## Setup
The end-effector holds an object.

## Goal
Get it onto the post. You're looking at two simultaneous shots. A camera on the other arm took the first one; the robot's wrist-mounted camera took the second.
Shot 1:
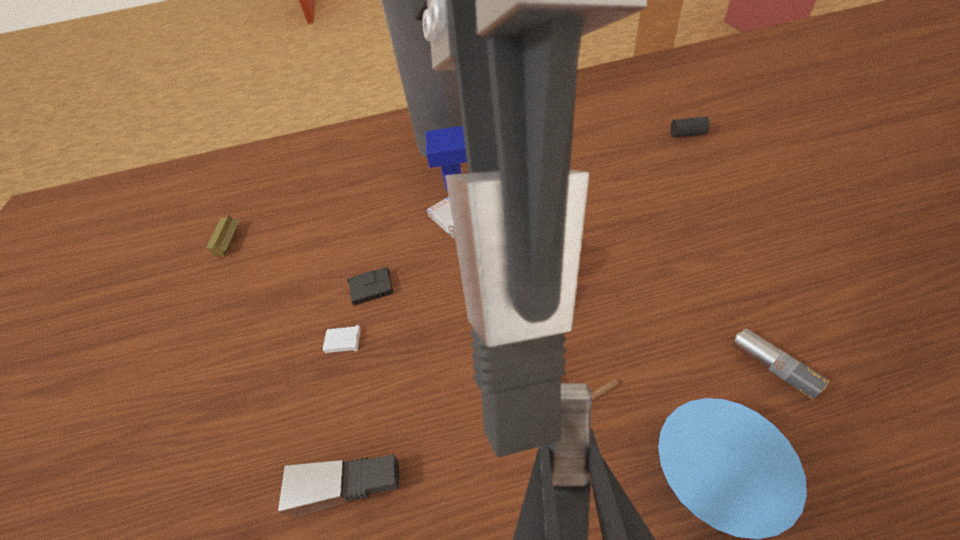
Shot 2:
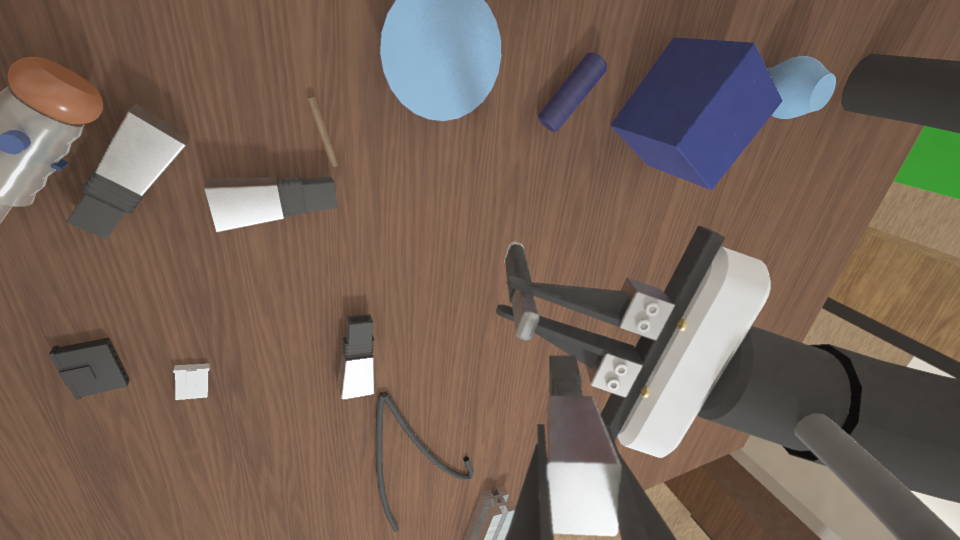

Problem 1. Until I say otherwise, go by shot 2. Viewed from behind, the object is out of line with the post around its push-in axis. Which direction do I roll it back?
Clockwise
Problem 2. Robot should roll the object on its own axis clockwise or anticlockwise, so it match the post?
clockwise
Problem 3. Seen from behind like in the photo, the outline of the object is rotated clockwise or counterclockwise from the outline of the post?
counterclockwise
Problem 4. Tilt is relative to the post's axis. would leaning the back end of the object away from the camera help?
yes
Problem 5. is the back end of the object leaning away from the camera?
no
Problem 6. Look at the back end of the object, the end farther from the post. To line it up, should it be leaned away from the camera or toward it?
Away
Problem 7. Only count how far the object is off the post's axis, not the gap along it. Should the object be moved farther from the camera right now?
No
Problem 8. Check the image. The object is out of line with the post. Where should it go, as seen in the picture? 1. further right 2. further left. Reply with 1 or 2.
2
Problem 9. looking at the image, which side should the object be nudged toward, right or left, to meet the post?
left
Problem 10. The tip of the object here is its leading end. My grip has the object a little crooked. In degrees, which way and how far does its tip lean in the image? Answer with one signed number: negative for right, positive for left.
-3.7°
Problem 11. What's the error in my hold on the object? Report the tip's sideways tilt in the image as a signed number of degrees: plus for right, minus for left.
3.7°
